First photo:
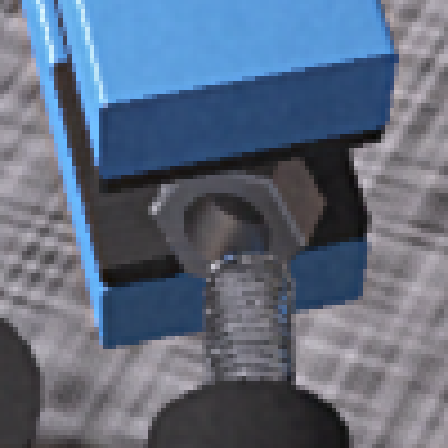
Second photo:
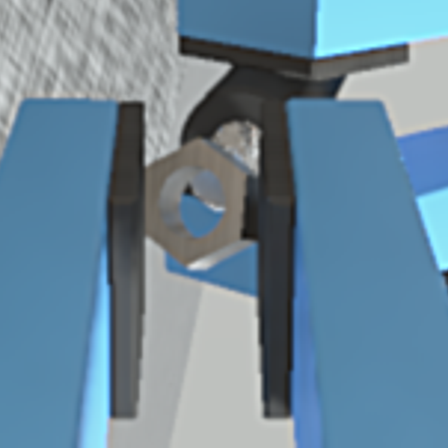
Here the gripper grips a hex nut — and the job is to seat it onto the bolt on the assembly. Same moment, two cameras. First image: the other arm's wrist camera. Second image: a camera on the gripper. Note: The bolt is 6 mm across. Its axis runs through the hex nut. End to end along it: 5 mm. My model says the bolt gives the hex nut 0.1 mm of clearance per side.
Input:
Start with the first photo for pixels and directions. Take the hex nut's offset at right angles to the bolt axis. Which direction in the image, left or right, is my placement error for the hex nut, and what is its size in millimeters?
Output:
Left, 2 mm
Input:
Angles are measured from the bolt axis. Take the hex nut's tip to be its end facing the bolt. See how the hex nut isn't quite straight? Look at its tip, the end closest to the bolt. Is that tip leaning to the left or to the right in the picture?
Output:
Left
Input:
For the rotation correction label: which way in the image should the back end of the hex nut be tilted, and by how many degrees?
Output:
Left, 16.1°
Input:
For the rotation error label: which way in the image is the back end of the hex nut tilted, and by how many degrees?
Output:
Right, 16.1°
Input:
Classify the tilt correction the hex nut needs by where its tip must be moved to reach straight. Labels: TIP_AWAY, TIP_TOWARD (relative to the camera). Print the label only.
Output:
TIP_AWAY
